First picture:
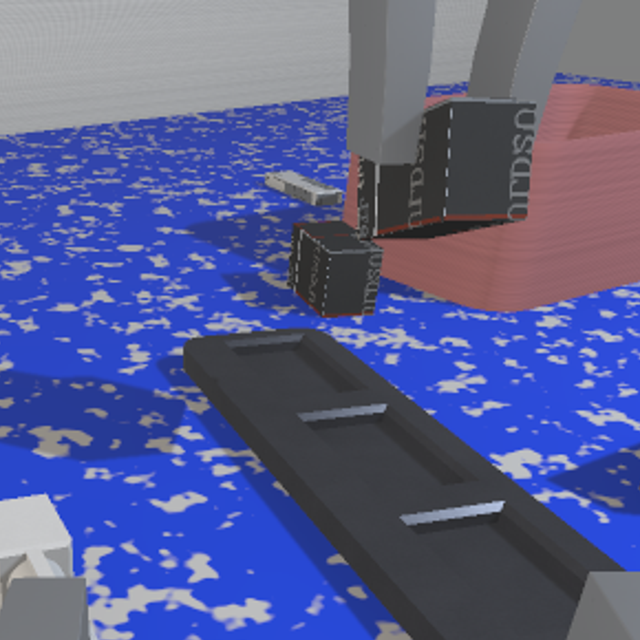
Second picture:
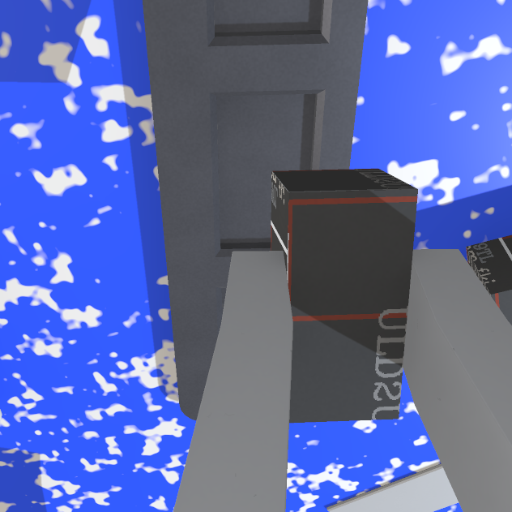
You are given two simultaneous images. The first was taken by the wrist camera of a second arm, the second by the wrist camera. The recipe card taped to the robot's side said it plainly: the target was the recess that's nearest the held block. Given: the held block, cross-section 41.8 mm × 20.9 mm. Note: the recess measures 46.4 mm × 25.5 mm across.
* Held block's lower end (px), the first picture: x=435, y=230
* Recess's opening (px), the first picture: x=382, y=445
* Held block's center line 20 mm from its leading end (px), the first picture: x=440, y=138
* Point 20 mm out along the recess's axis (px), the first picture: x=395, y=372
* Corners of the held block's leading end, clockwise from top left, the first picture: x=356, y=240, x=444, y=220, x=526, y=219, x=428, y=239
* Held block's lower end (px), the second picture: x=321, y=272
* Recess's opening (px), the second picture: x=265, y=180
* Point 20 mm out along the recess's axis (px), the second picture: x=269, y=219
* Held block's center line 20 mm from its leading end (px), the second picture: x=342, y=305
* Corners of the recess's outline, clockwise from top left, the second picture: x=216, y=98, x=318, y=96, x=307, y=250, x=220, y=252
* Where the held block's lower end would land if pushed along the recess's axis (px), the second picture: x=297, y=157
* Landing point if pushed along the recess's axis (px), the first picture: x=398, y=431

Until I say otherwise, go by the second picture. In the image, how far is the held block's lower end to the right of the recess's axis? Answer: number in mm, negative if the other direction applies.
+9

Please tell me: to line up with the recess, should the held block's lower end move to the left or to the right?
Left

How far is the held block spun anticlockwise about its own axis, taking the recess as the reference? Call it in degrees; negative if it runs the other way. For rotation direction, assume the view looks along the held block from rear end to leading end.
-1

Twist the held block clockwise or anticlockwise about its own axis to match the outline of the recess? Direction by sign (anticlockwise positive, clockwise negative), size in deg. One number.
+1

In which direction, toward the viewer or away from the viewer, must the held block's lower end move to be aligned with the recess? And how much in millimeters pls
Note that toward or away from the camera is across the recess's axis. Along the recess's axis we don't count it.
Away, 5 mm

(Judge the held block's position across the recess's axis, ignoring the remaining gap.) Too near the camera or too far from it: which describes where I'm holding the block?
Too near the camera.

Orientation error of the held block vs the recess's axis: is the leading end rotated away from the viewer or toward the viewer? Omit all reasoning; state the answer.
Away

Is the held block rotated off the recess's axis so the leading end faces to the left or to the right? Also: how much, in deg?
Left, 6°

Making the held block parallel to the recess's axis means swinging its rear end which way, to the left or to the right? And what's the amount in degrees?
Left, 6°
